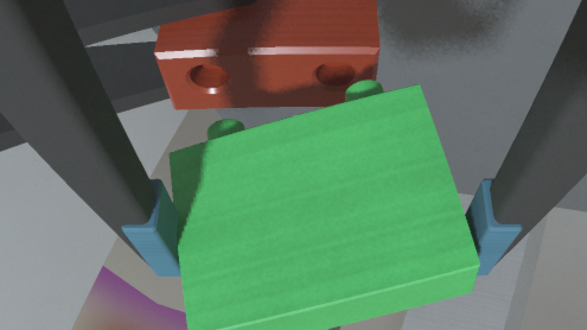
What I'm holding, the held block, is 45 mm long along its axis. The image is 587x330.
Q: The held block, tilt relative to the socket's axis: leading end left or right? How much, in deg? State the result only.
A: 11° left

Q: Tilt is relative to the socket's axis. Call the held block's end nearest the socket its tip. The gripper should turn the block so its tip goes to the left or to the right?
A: So the tip goes to the right.

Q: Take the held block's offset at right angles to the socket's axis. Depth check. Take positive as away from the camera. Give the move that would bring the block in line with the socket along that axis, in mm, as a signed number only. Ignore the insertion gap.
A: +8.4

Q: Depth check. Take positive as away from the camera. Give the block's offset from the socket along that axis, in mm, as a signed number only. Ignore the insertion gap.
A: -8.4

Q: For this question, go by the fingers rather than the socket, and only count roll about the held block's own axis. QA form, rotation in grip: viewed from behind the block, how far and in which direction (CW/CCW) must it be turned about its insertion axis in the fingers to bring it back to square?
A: 10° CW

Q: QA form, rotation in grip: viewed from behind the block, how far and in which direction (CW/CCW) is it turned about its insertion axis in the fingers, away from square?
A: 10° CCW

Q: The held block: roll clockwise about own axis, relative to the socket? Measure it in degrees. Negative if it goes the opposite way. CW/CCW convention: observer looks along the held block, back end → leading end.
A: -10

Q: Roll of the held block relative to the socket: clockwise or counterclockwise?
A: Counterclockwise
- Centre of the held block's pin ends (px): (293, 108)
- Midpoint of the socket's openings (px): (271, 77)
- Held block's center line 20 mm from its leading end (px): (311, 190)
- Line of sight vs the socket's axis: 50°
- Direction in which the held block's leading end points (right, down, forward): [-0.20, -0.91, 0.35]
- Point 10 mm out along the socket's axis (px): (269, 111)

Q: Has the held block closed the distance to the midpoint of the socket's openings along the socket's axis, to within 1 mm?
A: No
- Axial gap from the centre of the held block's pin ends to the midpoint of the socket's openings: 15.2 mm
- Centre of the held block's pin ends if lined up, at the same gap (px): (268, 129)
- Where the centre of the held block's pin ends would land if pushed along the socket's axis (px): (295, 55)
